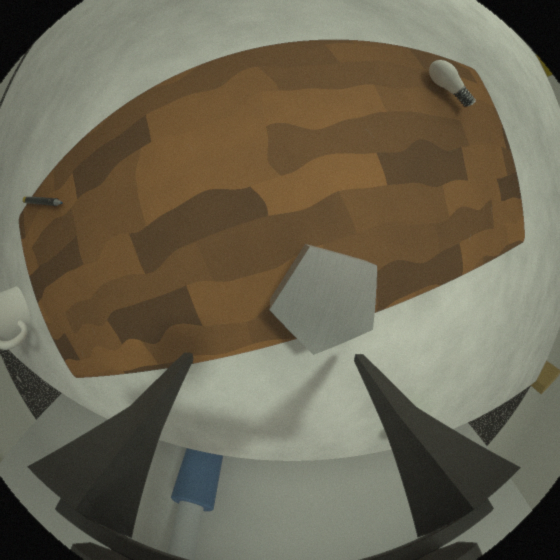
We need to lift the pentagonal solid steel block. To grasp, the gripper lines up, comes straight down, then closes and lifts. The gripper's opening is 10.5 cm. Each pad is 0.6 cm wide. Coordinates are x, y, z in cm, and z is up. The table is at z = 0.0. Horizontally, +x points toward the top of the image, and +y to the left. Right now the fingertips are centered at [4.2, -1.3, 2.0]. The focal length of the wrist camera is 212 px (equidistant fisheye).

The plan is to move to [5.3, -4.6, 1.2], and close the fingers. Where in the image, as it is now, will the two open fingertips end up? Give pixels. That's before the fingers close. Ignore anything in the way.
[243, 338] and [394, 333]

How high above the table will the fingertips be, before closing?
1.2 cm

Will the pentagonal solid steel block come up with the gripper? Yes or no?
No

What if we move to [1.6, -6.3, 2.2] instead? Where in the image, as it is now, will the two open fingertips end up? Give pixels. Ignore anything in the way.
[271, 391] and [407, 378]

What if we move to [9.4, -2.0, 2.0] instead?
[192, 278] and [376, 280]

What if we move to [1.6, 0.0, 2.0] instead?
[184, 383] and [331, 388]

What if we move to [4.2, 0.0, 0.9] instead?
[182, 346] and [332, 349]
